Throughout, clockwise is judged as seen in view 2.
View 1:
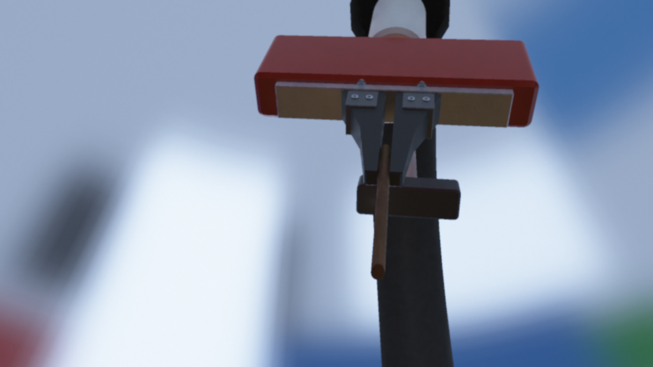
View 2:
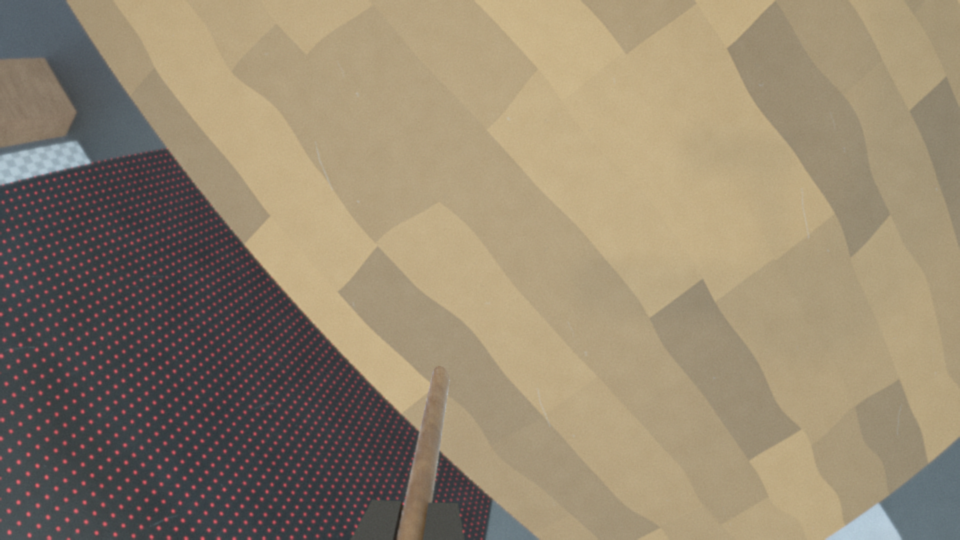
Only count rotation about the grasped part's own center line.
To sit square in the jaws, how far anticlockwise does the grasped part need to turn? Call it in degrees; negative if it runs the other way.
-5
